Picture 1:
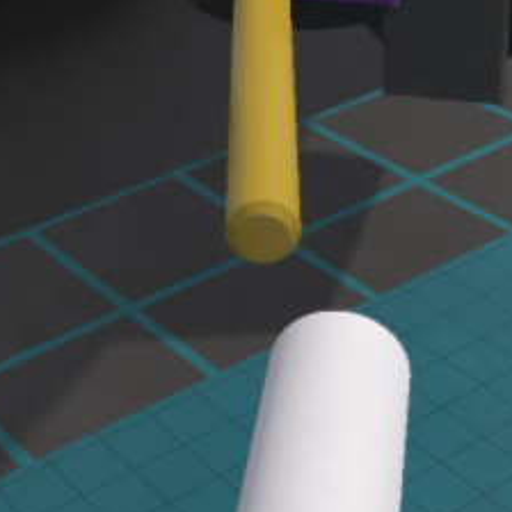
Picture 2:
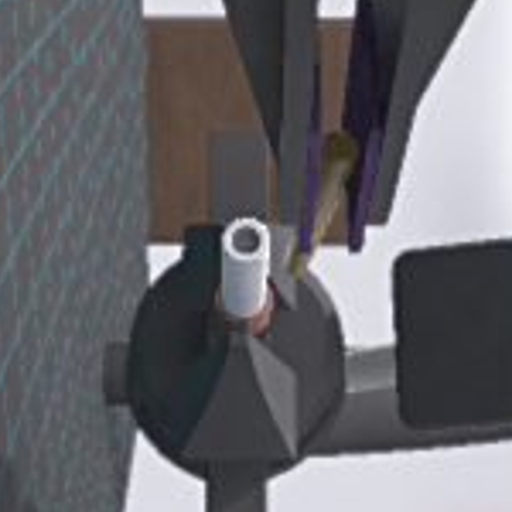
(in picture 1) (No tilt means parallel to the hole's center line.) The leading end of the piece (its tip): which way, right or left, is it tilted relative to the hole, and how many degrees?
Right, 8.0°
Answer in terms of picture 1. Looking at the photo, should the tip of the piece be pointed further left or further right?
It should be pointed further left.
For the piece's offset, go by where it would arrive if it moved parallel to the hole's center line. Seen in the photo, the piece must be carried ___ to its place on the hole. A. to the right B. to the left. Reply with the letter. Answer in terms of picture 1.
A
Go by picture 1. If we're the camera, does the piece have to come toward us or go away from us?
away from us
